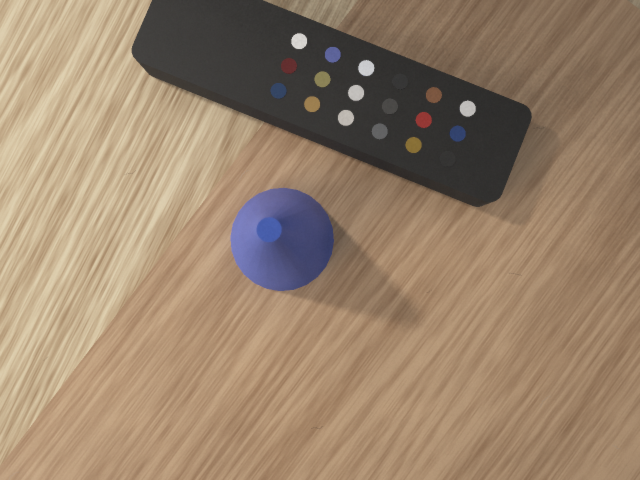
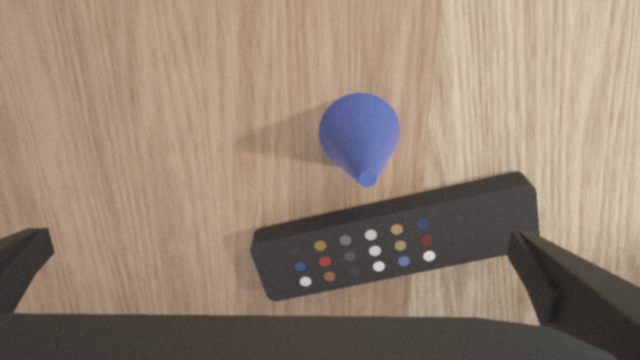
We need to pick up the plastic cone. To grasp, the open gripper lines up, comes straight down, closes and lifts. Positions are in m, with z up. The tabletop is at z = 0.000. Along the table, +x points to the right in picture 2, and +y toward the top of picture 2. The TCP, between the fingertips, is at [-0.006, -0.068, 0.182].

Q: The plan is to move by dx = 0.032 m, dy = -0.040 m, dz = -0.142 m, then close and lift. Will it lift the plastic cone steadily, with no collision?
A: Yes
